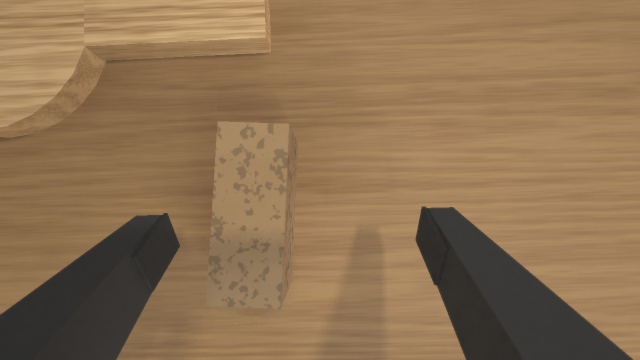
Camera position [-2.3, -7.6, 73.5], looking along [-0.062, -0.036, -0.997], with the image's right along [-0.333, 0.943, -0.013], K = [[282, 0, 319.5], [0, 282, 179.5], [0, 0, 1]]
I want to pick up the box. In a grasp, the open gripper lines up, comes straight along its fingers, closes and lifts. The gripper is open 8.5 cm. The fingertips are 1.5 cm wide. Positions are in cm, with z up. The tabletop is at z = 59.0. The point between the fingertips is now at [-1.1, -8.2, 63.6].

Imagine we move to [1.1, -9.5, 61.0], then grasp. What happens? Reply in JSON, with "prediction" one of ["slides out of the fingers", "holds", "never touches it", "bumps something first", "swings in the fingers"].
{"prediction": "holds"}

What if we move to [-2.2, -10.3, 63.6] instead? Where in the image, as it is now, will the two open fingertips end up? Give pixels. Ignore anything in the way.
[132, 181] and [372, 175]
